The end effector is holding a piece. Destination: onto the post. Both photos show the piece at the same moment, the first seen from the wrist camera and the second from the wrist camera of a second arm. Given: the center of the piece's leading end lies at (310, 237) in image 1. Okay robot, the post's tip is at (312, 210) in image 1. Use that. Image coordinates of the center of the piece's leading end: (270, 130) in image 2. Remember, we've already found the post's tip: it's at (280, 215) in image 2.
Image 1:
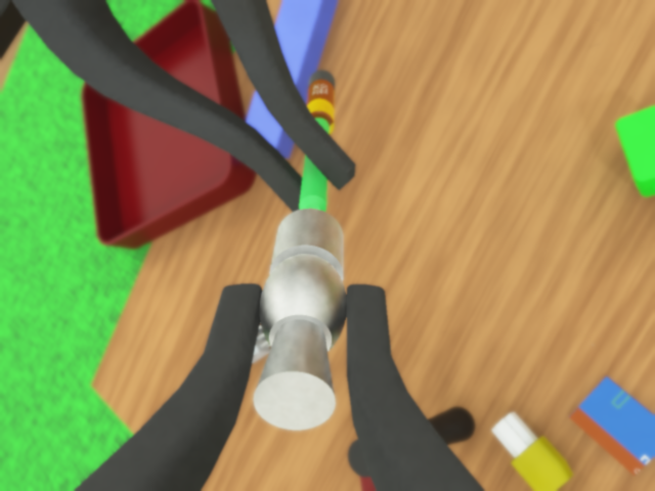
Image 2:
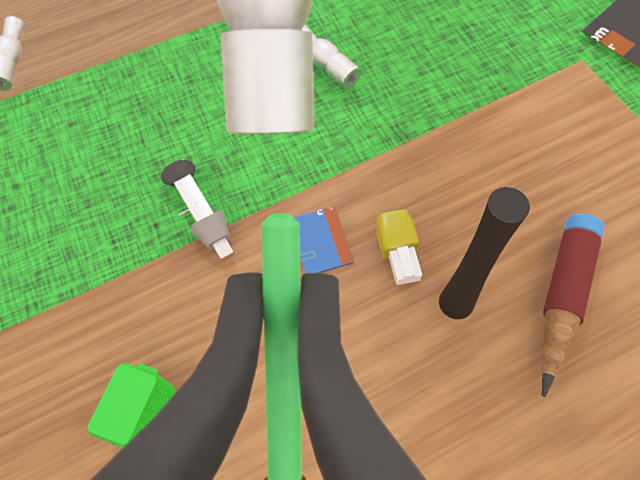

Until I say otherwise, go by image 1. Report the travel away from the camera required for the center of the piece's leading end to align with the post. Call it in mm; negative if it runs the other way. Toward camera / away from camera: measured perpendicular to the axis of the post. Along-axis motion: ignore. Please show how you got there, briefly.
Image 1: leading end at (310, 237), post at (312, 210)
Image 2: leading end at (270, 130), post at (280, 215)
Let g be the gap along the axis, d the offset away from image 1's camera, and s the offset to the right in image 1
s ≈ -0.1 mm
In image 1 it looks 5.5 mm out along the axis: 0.5 g + 0.86 d = 5.5
In image 2 it looks 13.3 mm out along the axis: 0.98 g + 0.11 d + 0.15 s = 13.3
Solving: g = 13.8 mm, d = -1.6 mm
Final answer: 1.6
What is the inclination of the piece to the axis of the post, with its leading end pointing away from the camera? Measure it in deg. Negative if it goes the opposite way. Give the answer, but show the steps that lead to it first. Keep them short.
If it were straight, the piece would be seen about 33° from end-on
It's seen about 31° from end-on
Its back end leans 33 - 31 = 2° closer to the camera, so its leading end points farther from the camera
Final answer: 2
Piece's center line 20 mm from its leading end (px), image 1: (304, 294)
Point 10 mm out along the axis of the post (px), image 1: (311, 233)
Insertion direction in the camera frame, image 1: [0.02, -0.55, 0.83]
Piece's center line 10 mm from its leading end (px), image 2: (268, 64)
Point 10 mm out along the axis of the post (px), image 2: (279, 154)
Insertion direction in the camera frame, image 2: [0.00, 0.97, 0.23]
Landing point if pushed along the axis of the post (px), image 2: (272, 216)
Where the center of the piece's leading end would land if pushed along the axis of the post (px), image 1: (312, 204)
